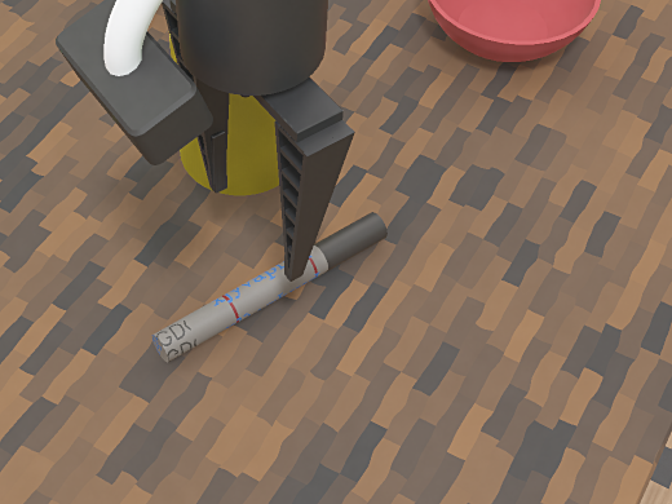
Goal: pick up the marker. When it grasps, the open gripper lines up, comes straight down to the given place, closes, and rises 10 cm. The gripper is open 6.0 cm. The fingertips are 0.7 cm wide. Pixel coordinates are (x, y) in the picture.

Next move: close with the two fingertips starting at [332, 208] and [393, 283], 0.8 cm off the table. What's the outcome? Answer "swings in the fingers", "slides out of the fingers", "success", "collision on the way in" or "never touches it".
success
